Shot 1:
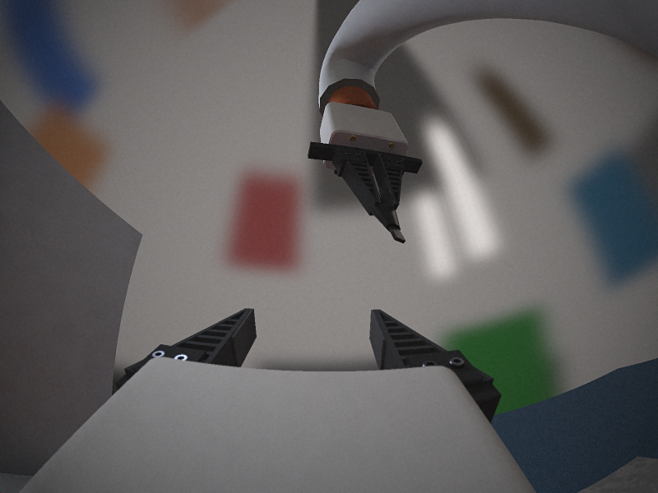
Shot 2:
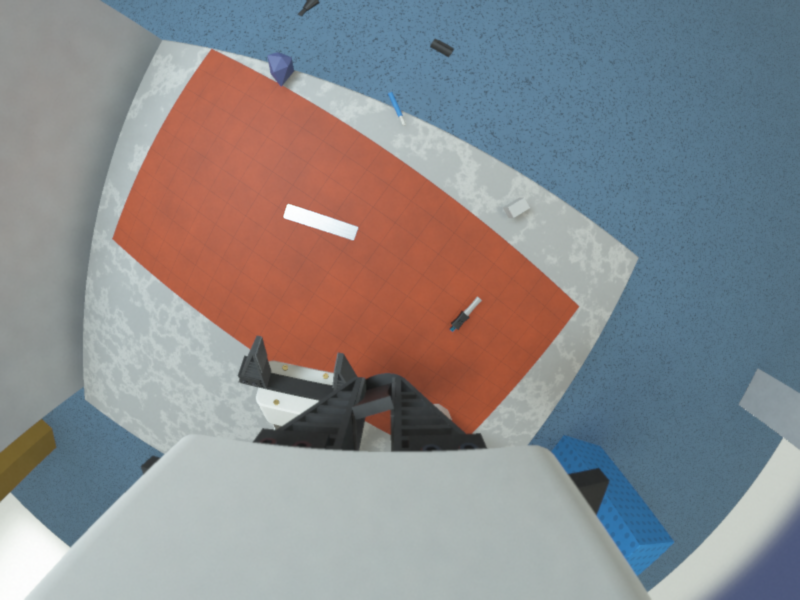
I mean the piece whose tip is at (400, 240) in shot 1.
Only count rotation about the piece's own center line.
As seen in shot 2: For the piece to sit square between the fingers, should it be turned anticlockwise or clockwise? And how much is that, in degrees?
Clockwise, 18°

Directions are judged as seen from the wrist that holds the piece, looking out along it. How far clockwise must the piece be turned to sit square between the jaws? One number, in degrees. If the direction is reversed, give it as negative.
18

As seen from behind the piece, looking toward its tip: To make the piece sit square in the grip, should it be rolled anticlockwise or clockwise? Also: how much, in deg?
Clockwise, 18°

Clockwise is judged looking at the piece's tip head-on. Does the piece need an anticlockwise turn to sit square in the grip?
Yes
